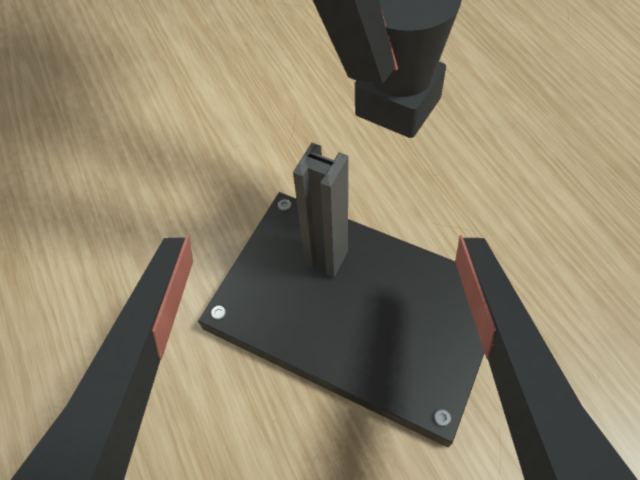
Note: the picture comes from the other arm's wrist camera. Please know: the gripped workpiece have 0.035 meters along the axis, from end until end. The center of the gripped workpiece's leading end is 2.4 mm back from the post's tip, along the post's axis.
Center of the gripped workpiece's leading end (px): x=398, y=105
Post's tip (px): x=320, y=159
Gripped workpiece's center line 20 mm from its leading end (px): x=402, y=48
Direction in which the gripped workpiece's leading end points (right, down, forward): [0.06, 0.51, 0.86]
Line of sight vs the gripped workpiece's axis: 44°
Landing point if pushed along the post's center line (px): x=397, y=111
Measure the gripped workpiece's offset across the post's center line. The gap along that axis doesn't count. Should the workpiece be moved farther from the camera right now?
No
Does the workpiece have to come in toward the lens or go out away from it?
in
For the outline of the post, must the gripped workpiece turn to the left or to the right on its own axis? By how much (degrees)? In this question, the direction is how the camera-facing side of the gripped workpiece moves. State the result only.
6° right
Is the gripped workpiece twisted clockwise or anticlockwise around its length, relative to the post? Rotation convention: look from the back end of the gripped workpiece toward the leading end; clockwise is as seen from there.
Clockwise
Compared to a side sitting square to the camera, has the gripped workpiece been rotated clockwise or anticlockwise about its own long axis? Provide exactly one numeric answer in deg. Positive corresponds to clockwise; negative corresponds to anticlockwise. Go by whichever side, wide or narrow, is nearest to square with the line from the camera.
25
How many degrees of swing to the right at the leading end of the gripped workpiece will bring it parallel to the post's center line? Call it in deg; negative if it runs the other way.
-2
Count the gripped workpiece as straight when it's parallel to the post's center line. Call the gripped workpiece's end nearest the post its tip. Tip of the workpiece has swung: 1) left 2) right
2
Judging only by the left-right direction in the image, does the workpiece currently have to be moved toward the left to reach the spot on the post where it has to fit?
Yes
